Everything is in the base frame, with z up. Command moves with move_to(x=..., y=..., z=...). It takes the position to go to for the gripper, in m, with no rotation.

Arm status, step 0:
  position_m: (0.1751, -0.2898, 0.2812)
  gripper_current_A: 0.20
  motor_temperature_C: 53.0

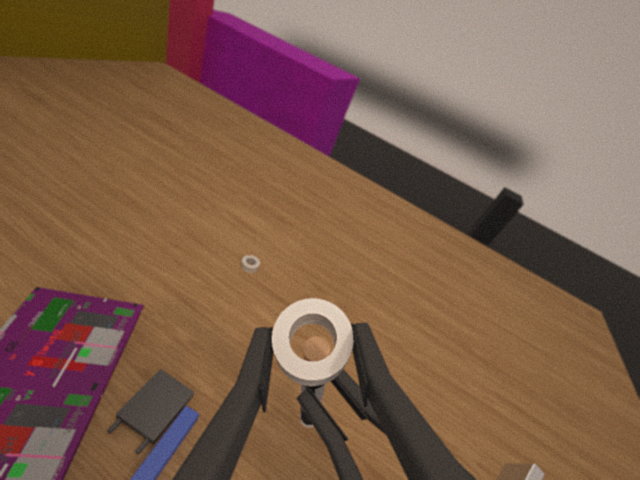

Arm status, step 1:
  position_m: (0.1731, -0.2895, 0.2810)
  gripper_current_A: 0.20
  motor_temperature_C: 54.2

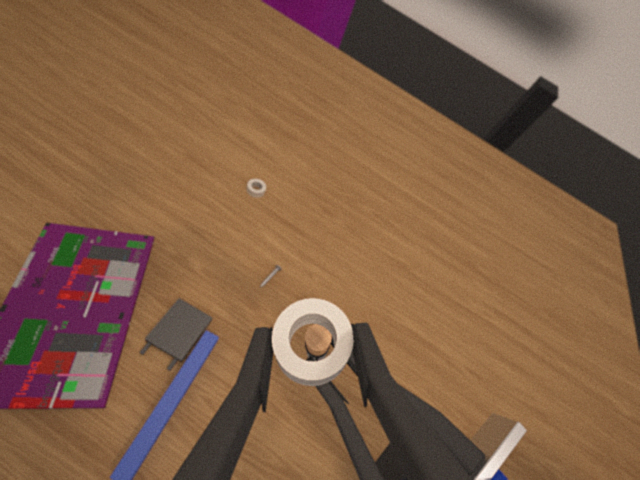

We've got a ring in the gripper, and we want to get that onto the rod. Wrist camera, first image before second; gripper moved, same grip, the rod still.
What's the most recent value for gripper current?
0.20 A
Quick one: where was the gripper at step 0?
(0.1751, -0.2898, 0.2812)
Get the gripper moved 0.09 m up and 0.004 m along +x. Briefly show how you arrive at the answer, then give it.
Now at (0.1731, -0.2895, 0.2810)
Move by (0.0040, 0.0000, 0.0900)
x: 0.1731 + 0.0040 = 0.1771
y: -0.2895 + 0.0000 = -0.2895
z: 0.2810 + 0.0900 = 0.3710
=> move_to(x=0.1771, y=-0.2895, z=0.3710)
